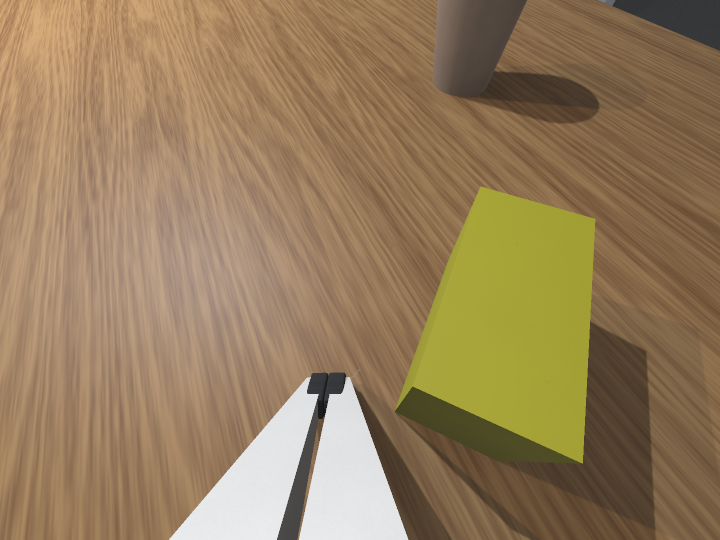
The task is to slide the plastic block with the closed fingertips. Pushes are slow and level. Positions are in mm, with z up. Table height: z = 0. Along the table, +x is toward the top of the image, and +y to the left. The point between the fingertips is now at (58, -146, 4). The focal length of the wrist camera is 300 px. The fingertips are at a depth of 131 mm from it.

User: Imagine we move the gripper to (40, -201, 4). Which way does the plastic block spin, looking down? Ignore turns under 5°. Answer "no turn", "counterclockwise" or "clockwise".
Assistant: counterclockwise

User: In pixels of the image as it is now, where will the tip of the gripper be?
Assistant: (461, 426)

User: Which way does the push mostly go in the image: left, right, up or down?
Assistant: right

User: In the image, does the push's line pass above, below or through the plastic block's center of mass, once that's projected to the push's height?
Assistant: Below it

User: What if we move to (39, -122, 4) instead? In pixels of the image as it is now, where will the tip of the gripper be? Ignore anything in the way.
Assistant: (266, 429)

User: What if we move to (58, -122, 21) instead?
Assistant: (263, 372)
